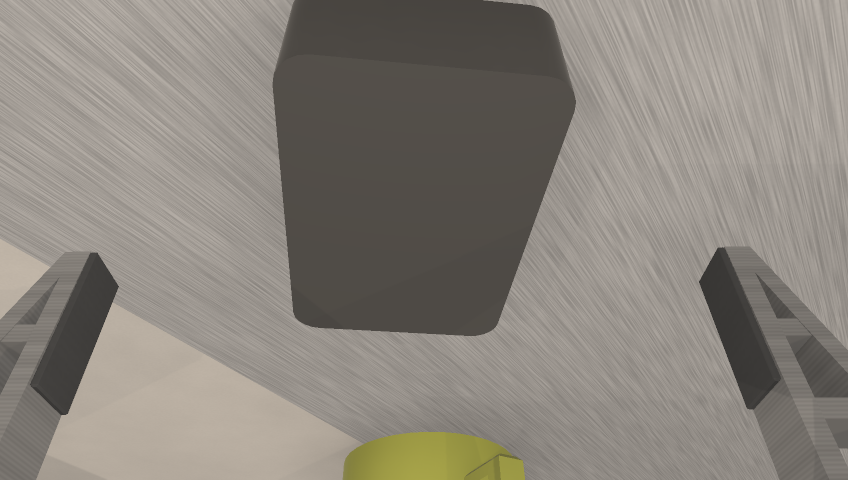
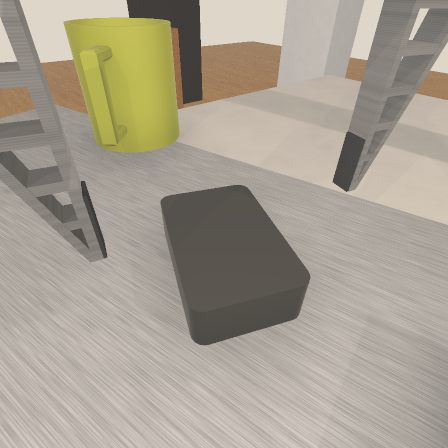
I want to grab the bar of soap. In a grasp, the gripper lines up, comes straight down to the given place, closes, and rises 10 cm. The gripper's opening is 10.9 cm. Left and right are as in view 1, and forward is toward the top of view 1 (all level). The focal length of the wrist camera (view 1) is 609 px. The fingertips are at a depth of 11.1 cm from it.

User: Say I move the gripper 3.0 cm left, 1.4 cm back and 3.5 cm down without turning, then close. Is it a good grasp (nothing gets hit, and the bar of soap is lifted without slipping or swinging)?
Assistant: No
